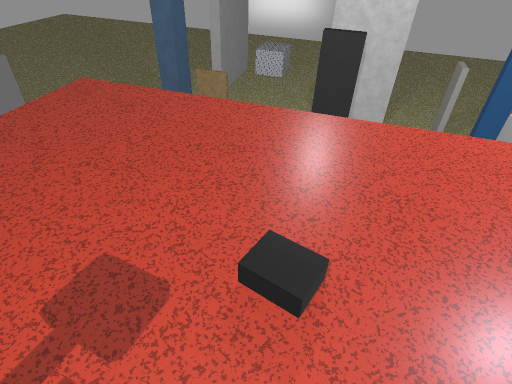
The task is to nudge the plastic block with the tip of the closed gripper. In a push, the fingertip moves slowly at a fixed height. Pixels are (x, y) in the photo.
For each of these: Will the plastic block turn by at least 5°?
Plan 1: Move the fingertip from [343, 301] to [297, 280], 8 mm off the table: No.
